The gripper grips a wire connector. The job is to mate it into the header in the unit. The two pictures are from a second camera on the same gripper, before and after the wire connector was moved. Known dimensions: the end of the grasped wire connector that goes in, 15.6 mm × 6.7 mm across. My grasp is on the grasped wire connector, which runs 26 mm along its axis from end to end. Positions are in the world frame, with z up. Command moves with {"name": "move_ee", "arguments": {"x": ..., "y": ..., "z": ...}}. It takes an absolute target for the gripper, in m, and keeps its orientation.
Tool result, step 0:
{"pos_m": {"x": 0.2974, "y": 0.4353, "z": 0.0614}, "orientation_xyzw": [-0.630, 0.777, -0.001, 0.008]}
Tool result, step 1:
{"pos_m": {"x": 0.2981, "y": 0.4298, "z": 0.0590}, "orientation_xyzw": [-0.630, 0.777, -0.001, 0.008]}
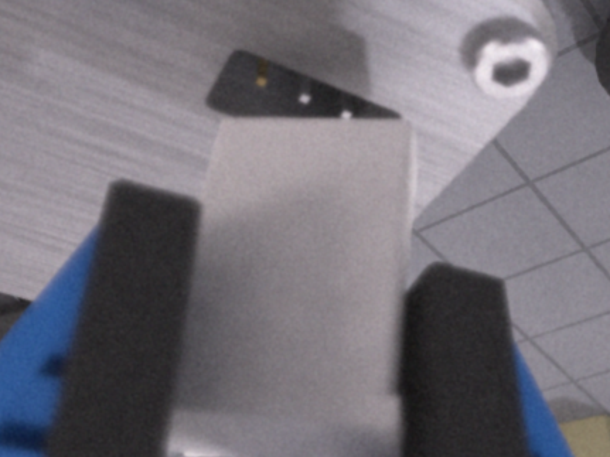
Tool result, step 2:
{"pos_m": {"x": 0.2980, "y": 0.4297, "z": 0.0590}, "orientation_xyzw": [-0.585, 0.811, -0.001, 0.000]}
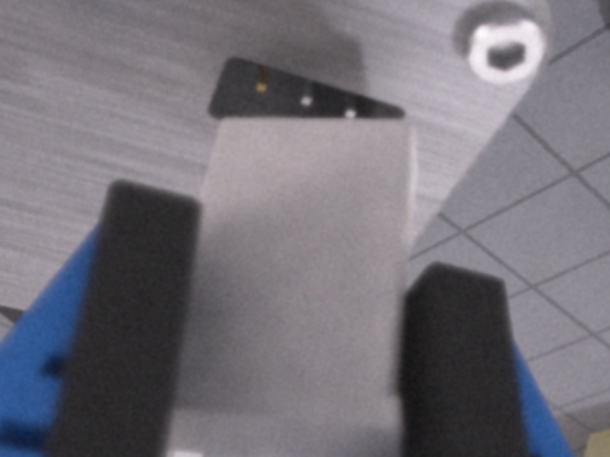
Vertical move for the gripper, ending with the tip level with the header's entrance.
{"name": "move_ee", "arguments": {"x": 0.2980, "y": 0.4297, "z": 0.0540}}
